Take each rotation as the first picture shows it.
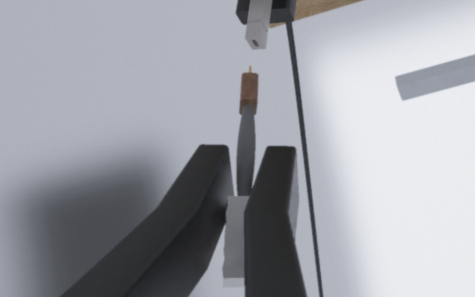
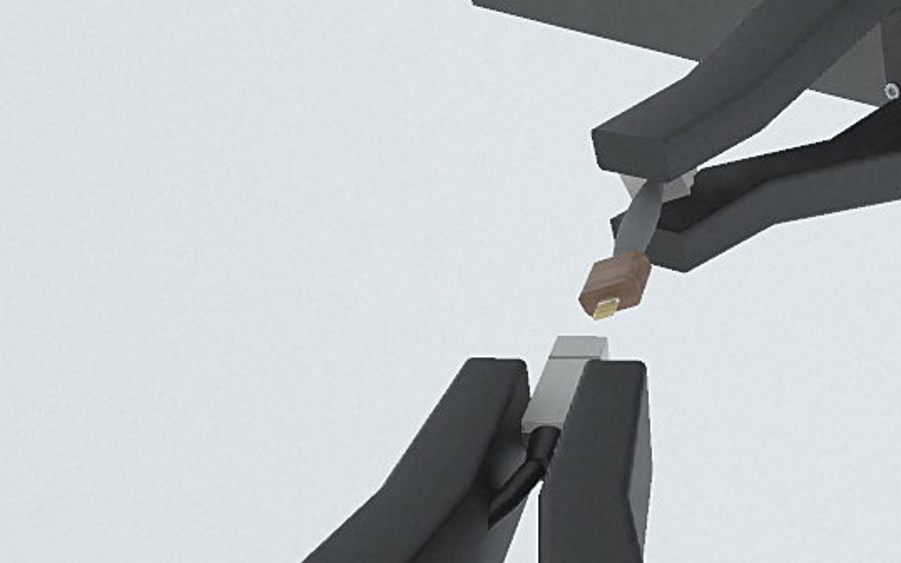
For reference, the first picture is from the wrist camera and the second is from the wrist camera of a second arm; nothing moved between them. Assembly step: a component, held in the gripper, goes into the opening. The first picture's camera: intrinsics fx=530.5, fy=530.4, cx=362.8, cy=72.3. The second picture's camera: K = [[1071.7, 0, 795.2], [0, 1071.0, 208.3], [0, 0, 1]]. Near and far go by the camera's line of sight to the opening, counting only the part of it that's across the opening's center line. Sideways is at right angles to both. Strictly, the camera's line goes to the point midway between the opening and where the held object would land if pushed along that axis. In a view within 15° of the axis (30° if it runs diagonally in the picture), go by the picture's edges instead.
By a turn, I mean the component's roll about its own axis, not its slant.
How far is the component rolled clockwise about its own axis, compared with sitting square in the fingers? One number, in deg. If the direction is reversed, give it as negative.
14

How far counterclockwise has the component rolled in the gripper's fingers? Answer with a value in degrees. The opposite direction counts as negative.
-14
